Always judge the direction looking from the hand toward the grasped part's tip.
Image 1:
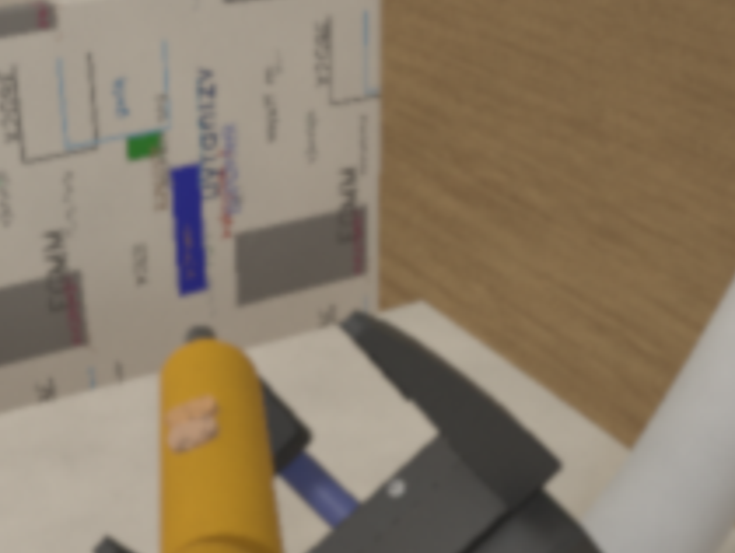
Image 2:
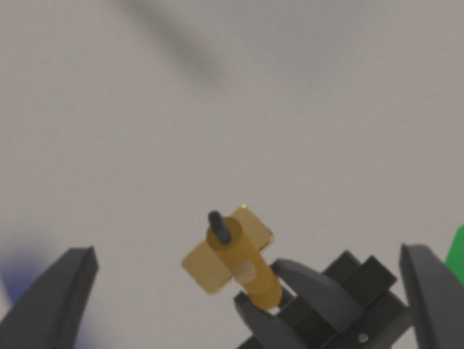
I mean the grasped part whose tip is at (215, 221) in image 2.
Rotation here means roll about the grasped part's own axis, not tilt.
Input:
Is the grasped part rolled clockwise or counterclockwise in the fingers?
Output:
Counterclockwise
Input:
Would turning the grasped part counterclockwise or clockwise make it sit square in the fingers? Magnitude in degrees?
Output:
Clockwise, 20°
